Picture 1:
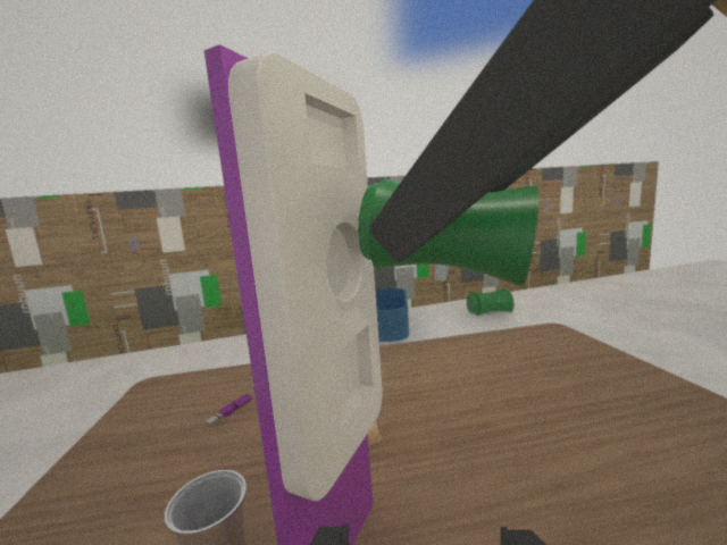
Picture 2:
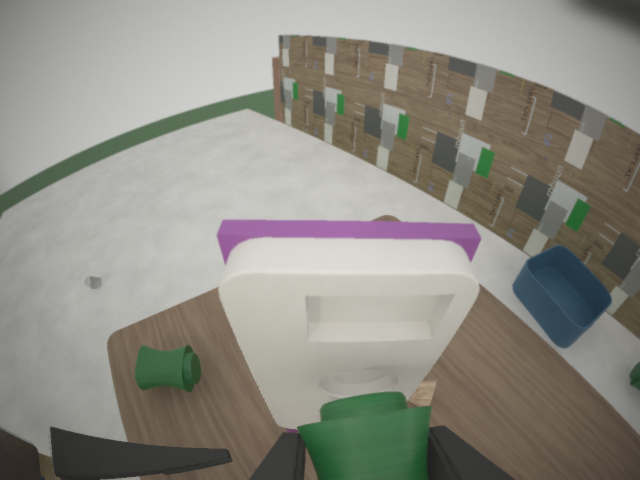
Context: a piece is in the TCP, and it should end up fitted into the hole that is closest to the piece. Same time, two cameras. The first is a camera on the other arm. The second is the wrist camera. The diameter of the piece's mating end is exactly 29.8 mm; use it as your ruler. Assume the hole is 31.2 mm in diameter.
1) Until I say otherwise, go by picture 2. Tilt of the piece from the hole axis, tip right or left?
left
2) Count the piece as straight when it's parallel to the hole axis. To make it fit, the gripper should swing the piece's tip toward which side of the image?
Right
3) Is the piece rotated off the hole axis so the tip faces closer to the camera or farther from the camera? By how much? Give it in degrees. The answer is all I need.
8.5° closer
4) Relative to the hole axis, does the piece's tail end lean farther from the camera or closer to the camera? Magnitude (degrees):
8.5° farther
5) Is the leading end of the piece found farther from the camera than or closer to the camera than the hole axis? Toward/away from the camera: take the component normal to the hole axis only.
closer
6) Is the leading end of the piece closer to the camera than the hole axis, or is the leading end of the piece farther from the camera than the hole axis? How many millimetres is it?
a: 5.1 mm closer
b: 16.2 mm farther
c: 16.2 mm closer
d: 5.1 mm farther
c
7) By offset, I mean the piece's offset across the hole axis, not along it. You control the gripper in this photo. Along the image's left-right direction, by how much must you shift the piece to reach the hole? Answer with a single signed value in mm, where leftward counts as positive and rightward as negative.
+1.2 mm
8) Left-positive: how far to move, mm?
1.2 mm
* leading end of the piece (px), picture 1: (370, 221)
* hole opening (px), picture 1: (346, 262)
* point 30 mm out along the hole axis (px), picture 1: (416, 262)
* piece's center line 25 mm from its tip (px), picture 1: (434, 227)
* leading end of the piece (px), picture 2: (362, 401)
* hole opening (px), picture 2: (358, 385)
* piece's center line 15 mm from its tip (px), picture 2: (368, 442)
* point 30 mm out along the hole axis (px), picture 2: (361, 456)
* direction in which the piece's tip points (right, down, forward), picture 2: [-0.10, -0.75, 0.65]
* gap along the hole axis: 12.3 mm
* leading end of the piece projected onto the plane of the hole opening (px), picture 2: (360, 370)
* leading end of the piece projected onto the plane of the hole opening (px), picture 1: (342, 223)
